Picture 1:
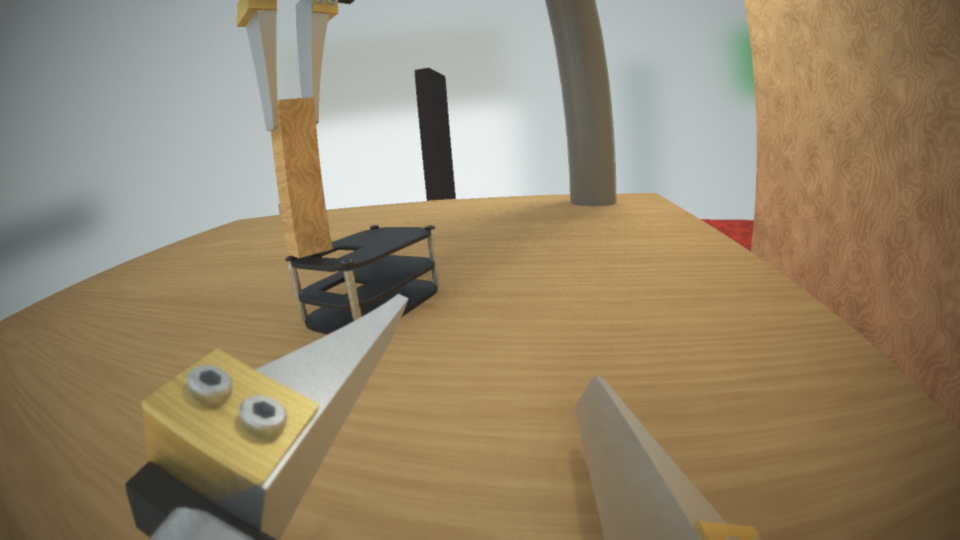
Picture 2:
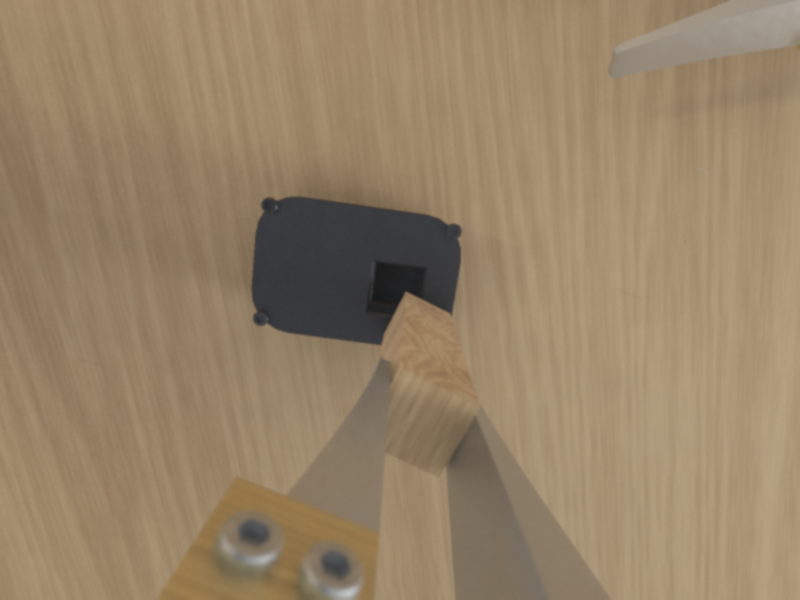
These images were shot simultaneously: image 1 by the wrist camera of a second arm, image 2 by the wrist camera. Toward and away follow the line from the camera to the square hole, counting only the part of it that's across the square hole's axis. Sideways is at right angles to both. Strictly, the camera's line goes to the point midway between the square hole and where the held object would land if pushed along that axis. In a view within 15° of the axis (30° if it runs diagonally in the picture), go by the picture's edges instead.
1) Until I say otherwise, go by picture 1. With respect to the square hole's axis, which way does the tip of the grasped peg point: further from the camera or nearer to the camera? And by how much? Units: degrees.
2 deg nearer

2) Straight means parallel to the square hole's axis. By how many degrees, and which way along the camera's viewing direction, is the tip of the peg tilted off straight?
2° toward the camera

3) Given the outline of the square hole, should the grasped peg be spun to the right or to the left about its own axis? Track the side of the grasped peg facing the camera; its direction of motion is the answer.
right

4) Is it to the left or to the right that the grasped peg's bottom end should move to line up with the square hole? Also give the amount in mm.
16.6 mm right

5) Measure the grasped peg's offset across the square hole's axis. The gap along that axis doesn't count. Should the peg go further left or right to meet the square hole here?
right

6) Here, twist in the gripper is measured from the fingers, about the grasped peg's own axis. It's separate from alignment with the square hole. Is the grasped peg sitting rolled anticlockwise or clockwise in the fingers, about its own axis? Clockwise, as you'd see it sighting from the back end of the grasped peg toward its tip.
clockwise
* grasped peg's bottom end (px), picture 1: x=309, y=251
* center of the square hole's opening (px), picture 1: x=337, y=251
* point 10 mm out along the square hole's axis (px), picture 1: x=334, y=235
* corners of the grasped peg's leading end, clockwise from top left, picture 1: x=288, y=254, x=319, y=246, x=332, y=249, x=299, y=258
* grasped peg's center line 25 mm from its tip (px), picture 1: x=302, y=210
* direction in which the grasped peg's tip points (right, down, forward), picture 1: [0.09, 0.96, 0.27]
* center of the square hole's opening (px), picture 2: x=396, y=290
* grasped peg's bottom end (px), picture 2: x=416, y=323
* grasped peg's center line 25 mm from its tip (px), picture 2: x=417, y=341
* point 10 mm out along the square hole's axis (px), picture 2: x=396, y=295
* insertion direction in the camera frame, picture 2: [-0.01, -0.20, 0.98]
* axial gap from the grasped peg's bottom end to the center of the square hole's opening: 2.4 mm
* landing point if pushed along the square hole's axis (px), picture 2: x=416, y=322
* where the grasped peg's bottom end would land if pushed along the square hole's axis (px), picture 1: x=310, y=255
